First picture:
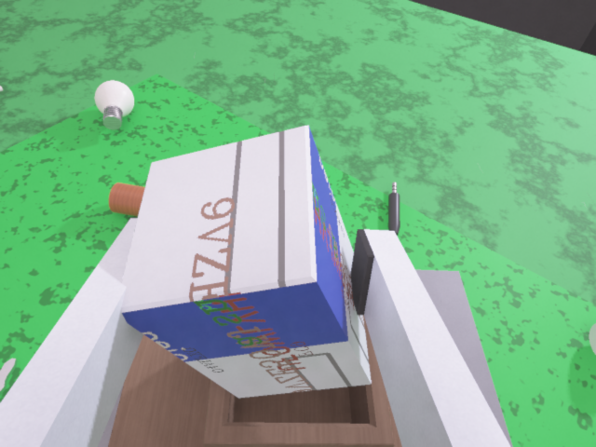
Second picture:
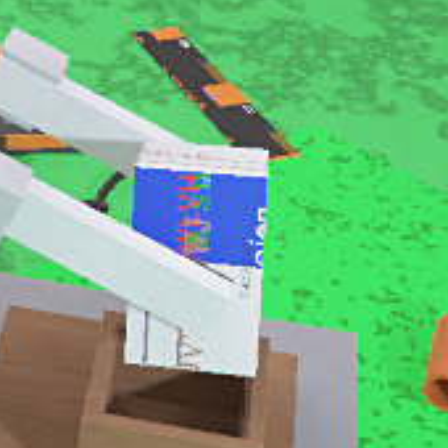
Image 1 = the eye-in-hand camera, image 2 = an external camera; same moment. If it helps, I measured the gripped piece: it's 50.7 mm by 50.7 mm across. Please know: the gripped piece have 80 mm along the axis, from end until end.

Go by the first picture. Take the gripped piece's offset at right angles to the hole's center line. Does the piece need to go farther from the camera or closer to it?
Closer to the camera, by 4.0 mm.

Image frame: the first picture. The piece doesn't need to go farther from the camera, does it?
No, it doesn't.

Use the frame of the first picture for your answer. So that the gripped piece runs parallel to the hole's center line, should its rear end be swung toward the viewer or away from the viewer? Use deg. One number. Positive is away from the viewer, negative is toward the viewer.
8

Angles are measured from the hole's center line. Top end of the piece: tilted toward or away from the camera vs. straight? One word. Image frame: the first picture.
toward

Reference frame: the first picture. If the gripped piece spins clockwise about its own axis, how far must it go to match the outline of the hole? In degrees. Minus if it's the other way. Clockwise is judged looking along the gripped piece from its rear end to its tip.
0

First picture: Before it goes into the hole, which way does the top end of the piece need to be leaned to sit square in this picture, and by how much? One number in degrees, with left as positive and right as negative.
-20°

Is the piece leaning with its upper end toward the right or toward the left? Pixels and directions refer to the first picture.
Its upper end is leaning toward the left.

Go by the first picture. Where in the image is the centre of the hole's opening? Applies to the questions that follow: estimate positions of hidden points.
(298, 352)

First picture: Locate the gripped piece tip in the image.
(301, 327)

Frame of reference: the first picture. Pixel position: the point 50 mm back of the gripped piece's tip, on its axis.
(258, 266)

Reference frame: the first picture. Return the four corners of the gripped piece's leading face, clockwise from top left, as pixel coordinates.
(248, 283), (355, 265), (368, 382), (242, 395)

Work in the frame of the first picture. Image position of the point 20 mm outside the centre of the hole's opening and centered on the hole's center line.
(302, 330)

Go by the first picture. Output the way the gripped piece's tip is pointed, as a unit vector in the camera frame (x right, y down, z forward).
[0.28, 0.57, 0.77]

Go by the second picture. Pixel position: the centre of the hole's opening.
(179, 377)

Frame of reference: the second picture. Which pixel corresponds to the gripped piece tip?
(193, 350)

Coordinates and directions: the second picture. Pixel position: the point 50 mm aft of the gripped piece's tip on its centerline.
(199, 230)

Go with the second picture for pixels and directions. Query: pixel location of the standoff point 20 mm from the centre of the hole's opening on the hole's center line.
(184, 338)

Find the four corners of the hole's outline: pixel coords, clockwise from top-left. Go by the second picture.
(121, 323), (250, 346), (243, 435), (104, 409)

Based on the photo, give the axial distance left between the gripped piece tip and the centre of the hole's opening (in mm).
15.1 mm

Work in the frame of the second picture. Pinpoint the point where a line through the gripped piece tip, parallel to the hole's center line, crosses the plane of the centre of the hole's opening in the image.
(189, 378)

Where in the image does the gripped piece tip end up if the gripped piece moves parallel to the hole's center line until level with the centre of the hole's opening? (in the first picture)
(298, 343)
